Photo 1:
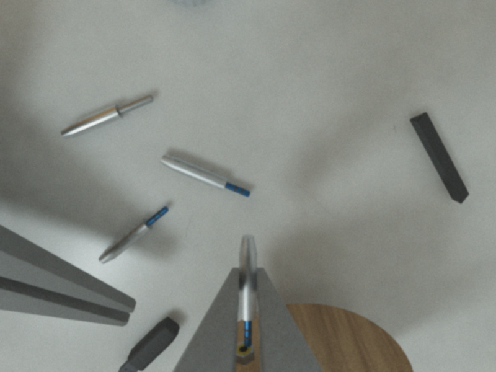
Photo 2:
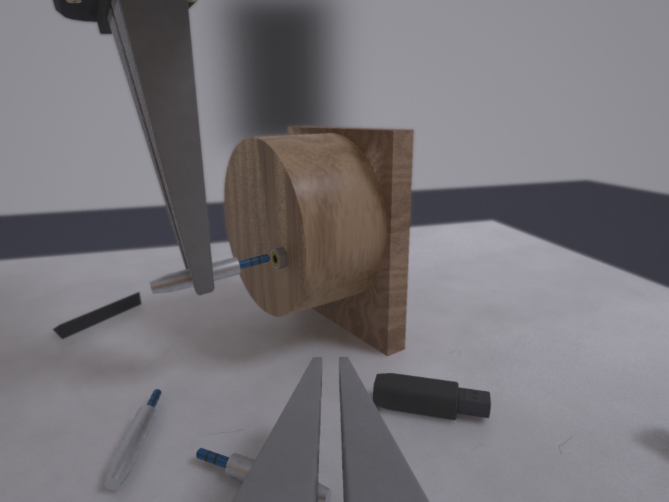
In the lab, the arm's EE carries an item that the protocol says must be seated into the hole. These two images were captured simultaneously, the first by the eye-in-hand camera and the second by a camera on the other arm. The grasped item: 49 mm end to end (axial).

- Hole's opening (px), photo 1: (243, 349)
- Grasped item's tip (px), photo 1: (248, 345)
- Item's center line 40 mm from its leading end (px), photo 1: (248, 257)
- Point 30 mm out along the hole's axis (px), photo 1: (234, 288)
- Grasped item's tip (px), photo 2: (268, 257)
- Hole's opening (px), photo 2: (275, 259)
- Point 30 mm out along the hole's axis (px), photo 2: (208, 273)
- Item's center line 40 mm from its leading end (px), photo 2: (174, 281)
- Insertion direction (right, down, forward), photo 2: [0.82, -0.19, 0.54]
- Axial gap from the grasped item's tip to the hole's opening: 0.002 m
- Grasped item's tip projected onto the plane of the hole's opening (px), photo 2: (272, 256)
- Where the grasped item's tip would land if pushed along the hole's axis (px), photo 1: (248, 349)

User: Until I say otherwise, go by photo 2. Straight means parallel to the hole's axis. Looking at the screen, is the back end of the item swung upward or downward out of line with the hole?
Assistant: downward

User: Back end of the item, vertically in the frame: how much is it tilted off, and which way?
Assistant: 2°, down

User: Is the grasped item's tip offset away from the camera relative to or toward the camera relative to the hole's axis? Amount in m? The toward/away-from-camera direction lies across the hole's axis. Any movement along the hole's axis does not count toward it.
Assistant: Away, 0.002 m

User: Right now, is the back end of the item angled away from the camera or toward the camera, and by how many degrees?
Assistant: Away from the camera, 8 degrees

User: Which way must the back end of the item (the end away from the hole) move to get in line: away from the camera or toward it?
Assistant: Toward it

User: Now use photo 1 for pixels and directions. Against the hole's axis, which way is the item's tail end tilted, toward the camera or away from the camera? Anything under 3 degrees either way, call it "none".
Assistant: Away

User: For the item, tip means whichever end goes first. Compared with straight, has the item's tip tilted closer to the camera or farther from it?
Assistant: Closer to the camera.
